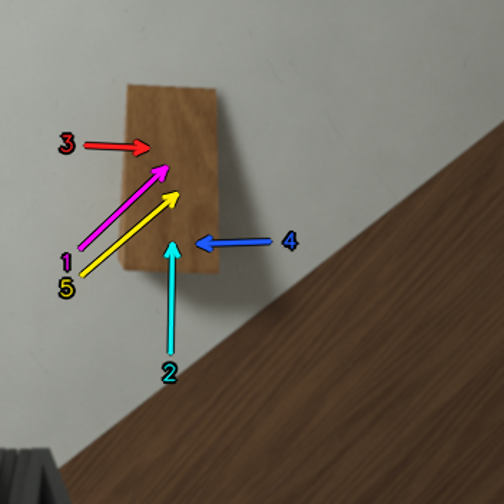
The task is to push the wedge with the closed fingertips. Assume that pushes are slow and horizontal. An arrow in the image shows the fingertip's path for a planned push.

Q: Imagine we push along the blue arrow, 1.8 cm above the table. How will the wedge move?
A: It slides, and turns clockwise by about 15° (seen from above).
